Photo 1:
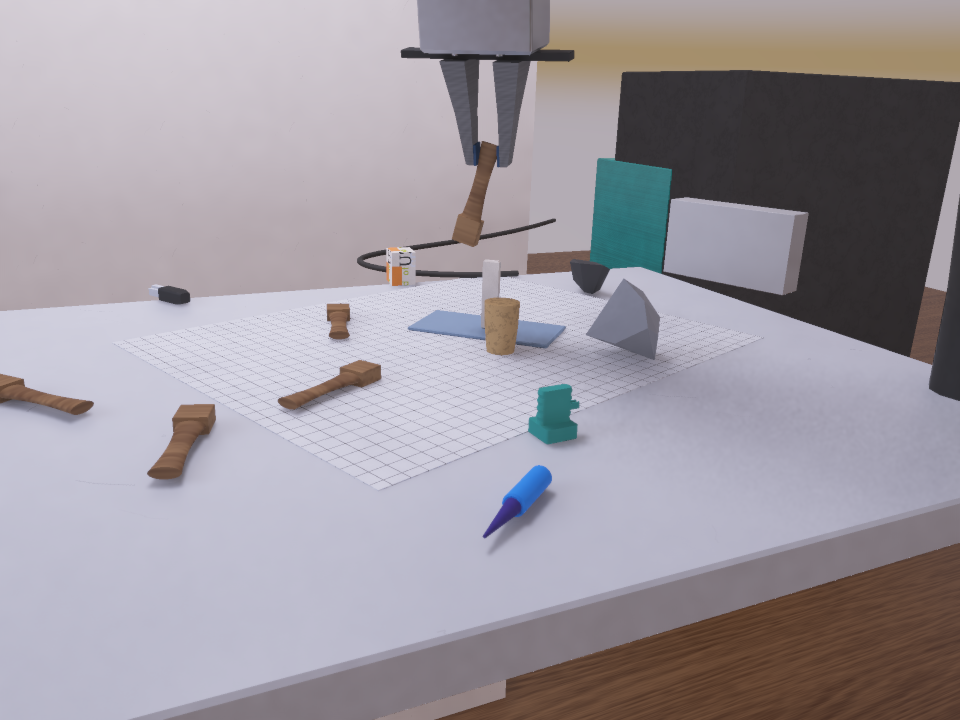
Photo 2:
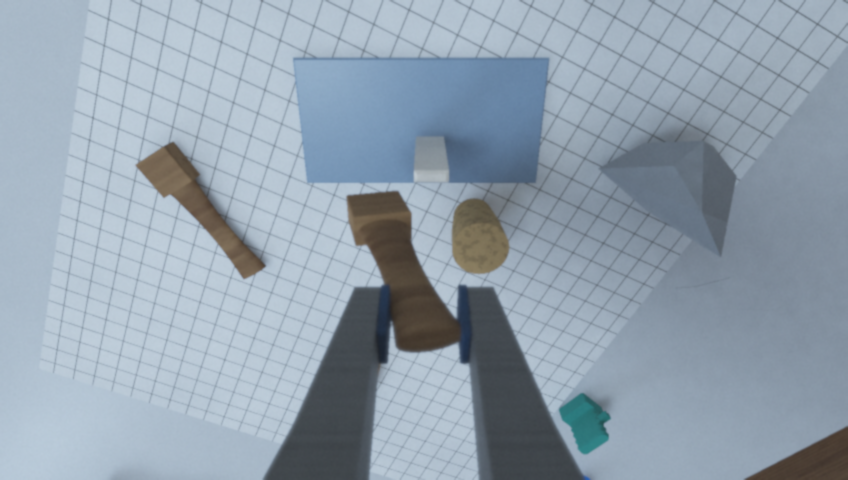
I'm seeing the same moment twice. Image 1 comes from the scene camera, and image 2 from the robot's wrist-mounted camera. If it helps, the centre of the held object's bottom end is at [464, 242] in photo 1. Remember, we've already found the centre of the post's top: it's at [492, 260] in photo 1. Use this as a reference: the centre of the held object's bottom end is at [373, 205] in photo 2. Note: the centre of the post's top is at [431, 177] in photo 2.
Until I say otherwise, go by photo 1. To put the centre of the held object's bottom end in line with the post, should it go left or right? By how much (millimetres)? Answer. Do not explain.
23.0 mm right

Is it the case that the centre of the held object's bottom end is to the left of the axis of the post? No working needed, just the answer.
Yes

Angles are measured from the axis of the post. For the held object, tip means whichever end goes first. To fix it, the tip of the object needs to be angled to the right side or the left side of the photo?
It needs to be angled to the right side.

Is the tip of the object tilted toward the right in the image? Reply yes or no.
no

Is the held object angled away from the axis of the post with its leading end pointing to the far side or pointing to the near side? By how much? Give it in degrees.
6° to the far side

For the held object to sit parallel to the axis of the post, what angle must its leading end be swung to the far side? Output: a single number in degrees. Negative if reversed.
-6

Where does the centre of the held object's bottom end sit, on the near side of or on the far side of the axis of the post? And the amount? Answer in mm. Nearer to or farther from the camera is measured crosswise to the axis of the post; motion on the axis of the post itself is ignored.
1.3 mm to the far side

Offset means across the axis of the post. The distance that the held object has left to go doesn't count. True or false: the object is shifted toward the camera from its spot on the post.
False

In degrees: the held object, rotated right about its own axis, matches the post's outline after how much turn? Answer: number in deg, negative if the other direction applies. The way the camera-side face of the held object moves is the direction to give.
0
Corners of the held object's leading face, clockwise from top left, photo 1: [451, 239], [456, 236], [477, 245], [473, 247]
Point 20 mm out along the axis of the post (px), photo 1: [492, 236]
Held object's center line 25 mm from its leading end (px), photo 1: [472, 213]
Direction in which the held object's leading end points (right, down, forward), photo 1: [-0.27, 0.88, 0.40]
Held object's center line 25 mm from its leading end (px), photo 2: [385, 234]
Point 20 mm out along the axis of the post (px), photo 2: [432, 195]
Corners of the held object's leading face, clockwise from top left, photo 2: [345, 194], [398, 189], [399, 216], [347, 221]
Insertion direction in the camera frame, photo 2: [0.00, -0.44, 0.90]
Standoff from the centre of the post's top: 14.0 mm
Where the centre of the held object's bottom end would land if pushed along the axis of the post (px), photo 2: [376, 192]
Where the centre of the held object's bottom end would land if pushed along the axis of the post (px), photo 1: [464, 259]

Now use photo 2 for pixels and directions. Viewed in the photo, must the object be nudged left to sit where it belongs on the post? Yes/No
No
